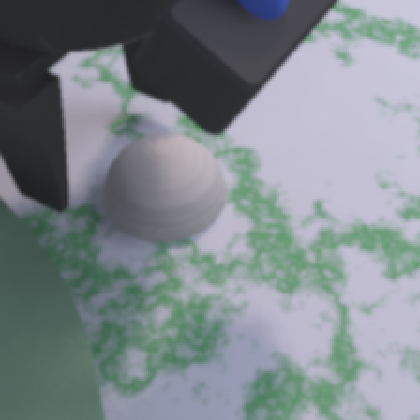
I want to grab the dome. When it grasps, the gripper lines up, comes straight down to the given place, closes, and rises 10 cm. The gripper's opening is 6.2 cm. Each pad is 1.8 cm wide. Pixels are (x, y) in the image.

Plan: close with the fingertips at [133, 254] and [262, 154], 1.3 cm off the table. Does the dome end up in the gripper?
No
